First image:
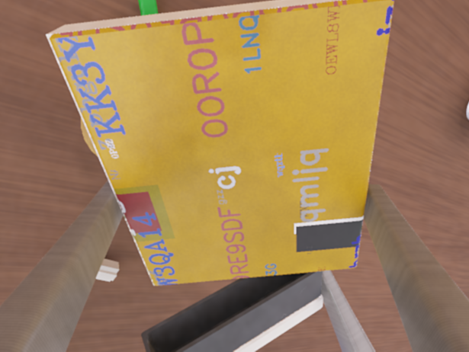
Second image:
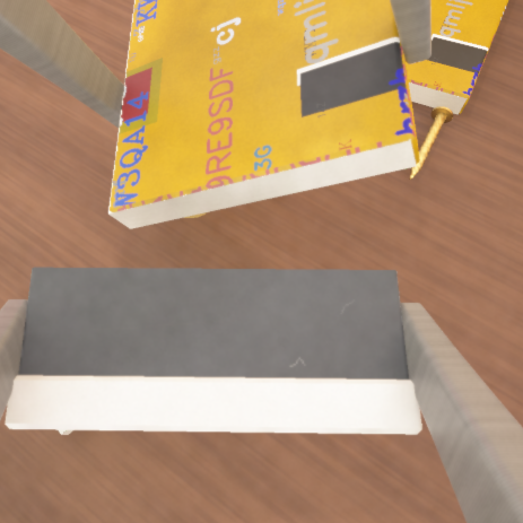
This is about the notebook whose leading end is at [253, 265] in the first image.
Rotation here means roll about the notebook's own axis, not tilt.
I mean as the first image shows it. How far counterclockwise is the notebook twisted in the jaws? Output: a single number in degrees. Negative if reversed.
2
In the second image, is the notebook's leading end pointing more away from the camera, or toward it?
toward
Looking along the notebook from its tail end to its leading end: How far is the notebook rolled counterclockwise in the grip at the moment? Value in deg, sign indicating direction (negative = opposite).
2
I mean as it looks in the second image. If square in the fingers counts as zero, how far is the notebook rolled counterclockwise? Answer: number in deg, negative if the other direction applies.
-2
